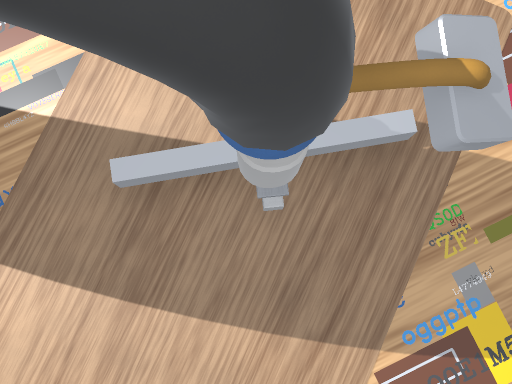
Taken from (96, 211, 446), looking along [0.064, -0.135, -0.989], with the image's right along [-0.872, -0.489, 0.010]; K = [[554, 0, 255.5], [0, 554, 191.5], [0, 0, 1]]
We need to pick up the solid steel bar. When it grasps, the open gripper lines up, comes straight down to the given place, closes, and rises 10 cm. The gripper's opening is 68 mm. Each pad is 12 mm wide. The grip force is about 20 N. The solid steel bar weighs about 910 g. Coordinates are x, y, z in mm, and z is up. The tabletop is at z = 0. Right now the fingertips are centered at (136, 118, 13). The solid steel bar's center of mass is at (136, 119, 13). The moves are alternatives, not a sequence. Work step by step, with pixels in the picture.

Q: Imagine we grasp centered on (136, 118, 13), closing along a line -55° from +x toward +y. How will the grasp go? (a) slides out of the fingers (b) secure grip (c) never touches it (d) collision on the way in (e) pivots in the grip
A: Open fingertips: (259, 108) and (268, 190)
Their height above the table: 13 mm
Way in: clear.
The fingers overlap it by 14 mm from their tips.
Width at the pads: 18 mm
Once gripped, the pads press on it head-on.
Weight: about 910 g
Center of mass: (263, 149), 1 mm horizontally from the middle of where it's gripped
The pads can hold that.
Answer: b

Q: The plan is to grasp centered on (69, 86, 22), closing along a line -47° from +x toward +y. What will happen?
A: Open fingertips: (346, 110) and (370, 192)
Their height above the table: 22 mm
Way in: clear.
The fingers overlap it by 5 mm from their tips.
Width at the pads: 20 mm
Once gripped, the pads press on it about 10° from head-on.
Weight: about 910 g
Center of mass: (263, 149), 71 mm horizontally from the middle of where it's gripped
That's more twist than the pads can resist.
Answer: It swings in the fingers, since they grip too far from its center of mass.

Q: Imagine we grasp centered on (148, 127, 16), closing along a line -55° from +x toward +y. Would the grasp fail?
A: Open fingertips: (241, 109) and (249, 192)
Their height above the table: 16 mm
Way in: clear.
The fingers overlap it by 10 mm from their tips.
Width at the pads: 18 mm
Once gripped, the pads press on it head-on.
Weight: about 910 g
Center of mass: (263, 149), 15 mm horizontally from the middle of where it's gripped
The pads can hold that.
Answer: No

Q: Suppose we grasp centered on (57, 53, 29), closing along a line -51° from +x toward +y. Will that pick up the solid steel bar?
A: Open fingertips: (384, 79) and (401, 163)
Their height above the table: 29 mm
Way in: clear.
Between the pads: nothing. They close 2 mm short of it.
Answer: No.

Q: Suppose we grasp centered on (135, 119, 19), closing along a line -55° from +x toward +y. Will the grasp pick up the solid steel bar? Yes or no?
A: Open fingertips: (259, 107) and (269, 190)
Their height above the table: 19 mm
Way in: clear.
The fingers overlap it by 8 mm from their tips.
Width at the pads: 18 mm
Once gripped, the pads press on it head-on.
Weight: about 910 g
Center of mass: (263, 149), 1 mm horizontally from the middle of where it's gripped
The pads can hold that.
Answer: Yes
